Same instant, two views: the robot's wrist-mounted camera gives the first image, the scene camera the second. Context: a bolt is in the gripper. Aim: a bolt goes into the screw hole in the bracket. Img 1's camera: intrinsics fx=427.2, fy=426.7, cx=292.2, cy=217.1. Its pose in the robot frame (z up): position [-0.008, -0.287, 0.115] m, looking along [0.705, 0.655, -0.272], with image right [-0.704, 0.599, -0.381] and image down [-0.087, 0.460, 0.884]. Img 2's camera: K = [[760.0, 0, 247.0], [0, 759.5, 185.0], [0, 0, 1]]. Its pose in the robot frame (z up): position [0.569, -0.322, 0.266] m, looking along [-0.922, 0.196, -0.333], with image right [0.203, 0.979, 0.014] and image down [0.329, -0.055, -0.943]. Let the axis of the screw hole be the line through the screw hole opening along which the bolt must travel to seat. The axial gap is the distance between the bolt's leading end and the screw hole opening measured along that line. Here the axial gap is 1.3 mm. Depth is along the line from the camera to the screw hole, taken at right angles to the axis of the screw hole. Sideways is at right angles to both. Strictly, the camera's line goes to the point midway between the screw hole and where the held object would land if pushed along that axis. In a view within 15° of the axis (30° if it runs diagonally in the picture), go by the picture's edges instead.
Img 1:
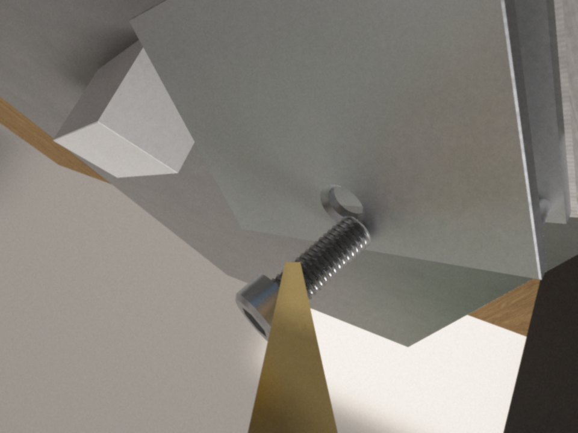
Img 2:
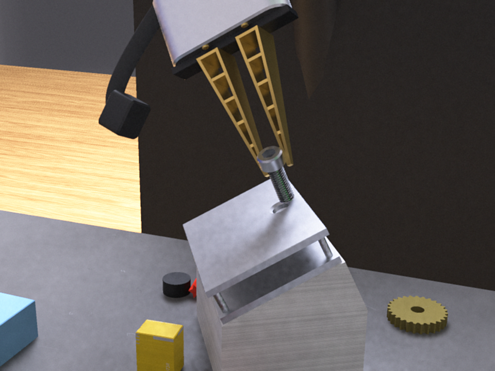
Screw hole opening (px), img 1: (341, 206)
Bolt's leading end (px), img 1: (357, 230)
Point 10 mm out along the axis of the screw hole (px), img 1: (323, 226)
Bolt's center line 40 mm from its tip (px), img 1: (260, 317)
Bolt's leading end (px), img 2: (287, 198)
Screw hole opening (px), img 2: (279, 206)
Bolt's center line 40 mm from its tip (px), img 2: (269, 155)
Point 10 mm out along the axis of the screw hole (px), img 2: (274, 195)
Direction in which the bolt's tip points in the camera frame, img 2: [0.33, 0.75, 0.57]
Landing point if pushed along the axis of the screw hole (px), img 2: (287, 199)
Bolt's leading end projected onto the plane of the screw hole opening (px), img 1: (359, 227)
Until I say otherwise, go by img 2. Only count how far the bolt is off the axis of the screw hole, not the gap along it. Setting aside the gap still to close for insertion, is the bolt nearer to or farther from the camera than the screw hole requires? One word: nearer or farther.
farther
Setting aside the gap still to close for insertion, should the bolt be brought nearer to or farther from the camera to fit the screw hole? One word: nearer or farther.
nearer
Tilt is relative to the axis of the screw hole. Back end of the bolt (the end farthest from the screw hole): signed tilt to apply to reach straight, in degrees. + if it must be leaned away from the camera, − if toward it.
12°
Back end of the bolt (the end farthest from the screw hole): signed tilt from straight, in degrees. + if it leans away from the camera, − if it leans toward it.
-12°
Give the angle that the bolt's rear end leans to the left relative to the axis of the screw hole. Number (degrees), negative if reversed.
-3
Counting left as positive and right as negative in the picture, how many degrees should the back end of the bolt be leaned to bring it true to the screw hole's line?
3°
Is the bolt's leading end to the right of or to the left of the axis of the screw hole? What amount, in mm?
Right, 7.4 mm
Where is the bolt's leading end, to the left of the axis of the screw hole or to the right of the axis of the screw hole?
Right
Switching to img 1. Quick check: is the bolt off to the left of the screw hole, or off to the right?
It's off to the right.
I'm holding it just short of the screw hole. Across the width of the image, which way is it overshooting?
To the right.
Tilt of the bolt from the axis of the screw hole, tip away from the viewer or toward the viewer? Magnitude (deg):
Toward, 11°
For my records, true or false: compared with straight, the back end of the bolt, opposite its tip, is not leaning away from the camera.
False
